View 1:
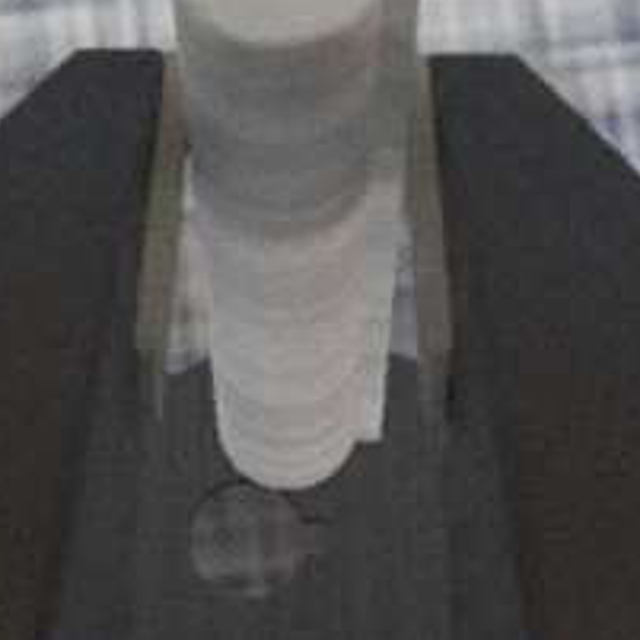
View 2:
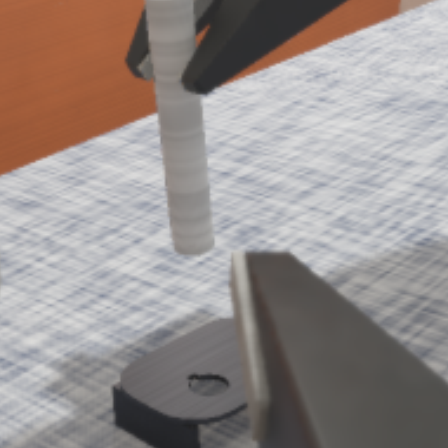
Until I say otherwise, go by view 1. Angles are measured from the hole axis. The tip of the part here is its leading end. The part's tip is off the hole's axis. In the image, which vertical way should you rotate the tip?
Up
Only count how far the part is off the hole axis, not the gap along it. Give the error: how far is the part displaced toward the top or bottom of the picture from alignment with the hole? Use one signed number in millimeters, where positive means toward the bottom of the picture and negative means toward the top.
-0.7 mm
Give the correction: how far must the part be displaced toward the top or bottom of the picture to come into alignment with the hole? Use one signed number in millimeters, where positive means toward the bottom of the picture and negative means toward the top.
+0.7 mm
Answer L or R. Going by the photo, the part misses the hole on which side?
R
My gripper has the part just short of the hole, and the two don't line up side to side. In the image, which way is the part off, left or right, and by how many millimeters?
Right, 4.2 mm
